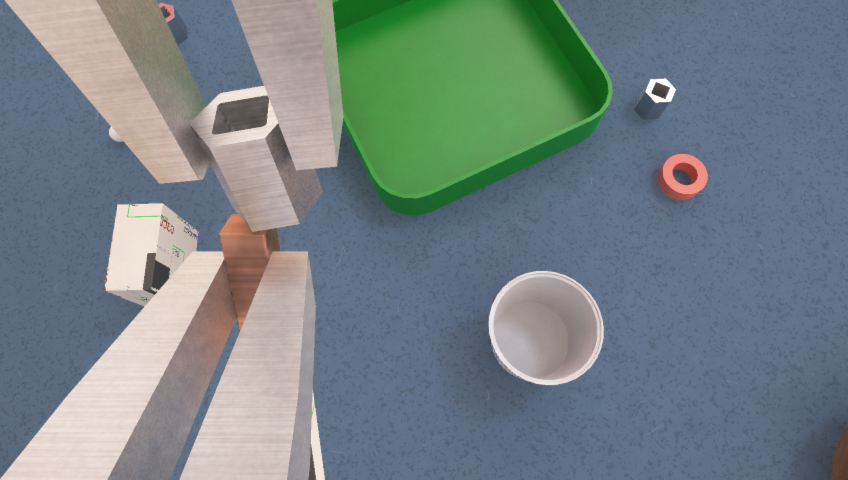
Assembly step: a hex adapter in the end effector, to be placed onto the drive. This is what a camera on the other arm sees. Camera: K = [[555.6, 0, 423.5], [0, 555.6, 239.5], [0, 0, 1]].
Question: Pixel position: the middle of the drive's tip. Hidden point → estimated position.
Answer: (247, 224)

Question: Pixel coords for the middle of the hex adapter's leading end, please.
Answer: (278, 200)

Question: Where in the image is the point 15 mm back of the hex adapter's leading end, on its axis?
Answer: (254, 145)

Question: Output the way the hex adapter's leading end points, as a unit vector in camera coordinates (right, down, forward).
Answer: [0.11, 0.66, 0.75]

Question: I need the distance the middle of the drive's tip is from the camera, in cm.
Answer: 12.2 cm

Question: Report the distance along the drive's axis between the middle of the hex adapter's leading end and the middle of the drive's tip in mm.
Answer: 3.7 mm

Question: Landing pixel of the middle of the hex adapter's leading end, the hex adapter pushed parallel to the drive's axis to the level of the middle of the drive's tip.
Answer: (280, 215)

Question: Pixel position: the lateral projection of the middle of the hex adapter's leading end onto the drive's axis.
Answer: (245, 208)

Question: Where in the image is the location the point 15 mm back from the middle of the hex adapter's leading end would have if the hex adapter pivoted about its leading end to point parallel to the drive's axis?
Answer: (268, 132)

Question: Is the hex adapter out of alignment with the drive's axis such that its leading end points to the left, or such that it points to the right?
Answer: Right

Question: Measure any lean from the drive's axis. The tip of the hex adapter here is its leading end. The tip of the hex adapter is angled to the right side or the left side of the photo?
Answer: It is angled to the right side.

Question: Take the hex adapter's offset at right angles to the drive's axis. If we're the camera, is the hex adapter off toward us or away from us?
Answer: away from us

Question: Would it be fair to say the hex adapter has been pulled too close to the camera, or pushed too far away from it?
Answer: pushed

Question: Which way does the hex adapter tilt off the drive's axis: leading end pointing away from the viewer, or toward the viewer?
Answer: Away

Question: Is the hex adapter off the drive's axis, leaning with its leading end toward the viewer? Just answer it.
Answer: No

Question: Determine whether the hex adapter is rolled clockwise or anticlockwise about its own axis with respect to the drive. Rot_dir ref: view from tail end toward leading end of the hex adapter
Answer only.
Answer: Anticlockwise

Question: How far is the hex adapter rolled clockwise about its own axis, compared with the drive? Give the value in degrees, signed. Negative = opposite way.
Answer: -6
